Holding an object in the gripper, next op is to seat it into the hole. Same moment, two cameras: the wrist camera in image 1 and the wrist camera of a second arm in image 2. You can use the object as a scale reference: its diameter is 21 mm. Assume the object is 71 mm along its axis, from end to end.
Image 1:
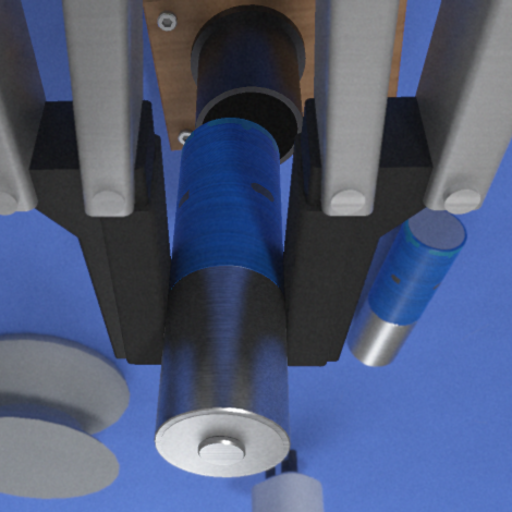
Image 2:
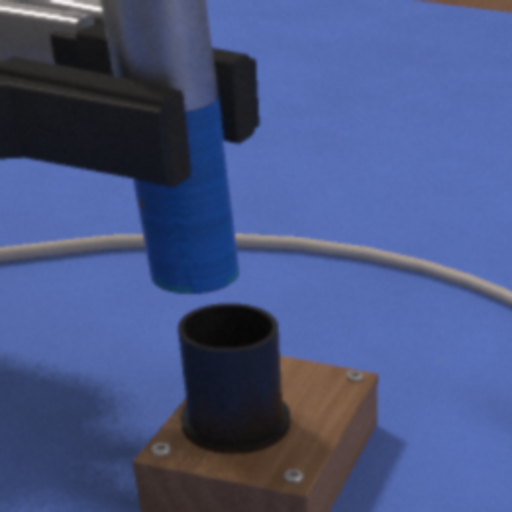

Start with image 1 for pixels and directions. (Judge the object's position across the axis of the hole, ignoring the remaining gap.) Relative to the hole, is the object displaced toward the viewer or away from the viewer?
Toward the viewer

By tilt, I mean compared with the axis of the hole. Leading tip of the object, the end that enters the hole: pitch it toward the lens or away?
Toward the lens

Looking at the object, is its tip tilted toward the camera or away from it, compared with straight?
away

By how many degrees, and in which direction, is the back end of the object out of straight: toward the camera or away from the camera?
2.5°, toward the camera

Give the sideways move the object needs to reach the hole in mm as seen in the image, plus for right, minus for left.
+4.3 mm

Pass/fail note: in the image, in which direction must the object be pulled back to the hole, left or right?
Right
